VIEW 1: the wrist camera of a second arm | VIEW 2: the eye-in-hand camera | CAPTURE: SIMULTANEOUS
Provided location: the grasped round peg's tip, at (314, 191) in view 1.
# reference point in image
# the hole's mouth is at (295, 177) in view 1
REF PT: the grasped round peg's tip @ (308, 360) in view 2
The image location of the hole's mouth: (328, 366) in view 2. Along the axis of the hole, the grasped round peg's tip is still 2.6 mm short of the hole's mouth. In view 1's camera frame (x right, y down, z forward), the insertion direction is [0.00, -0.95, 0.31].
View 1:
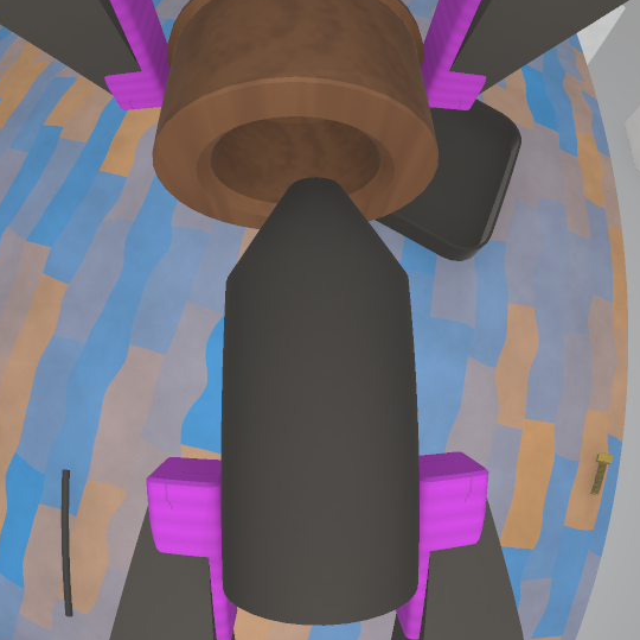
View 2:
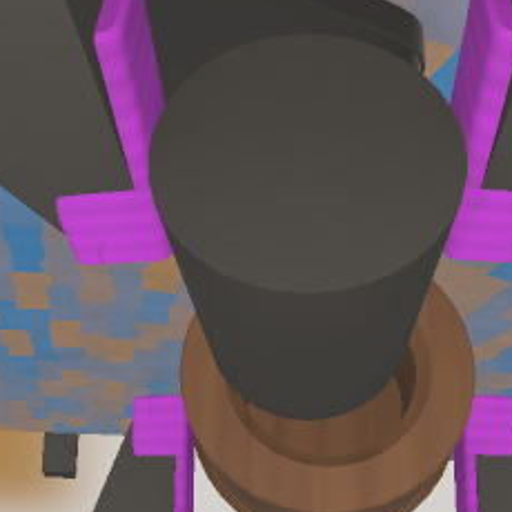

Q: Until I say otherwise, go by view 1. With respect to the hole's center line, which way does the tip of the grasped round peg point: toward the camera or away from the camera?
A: Away
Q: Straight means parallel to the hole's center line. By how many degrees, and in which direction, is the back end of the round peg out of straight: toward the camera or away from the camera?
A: 2°, toward the camera
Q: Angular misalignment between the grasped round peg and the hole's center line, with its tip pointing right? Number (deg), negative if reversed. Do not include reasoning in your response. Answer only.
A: 0
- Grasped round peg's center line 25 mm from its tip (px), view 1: (318, 355)
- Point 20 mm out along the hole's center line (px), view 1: (295, 302)
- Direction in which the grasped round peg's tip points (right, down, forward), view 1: [-0.01, -0.94, 0.35]
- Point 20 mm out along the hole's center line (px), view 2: (332, 313)
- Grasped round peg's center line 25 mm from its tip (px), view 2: (307, 296)
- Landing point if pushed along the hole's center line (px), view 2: (308, 366)
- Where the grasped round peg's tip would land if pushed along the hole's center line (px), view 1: (314, 177)
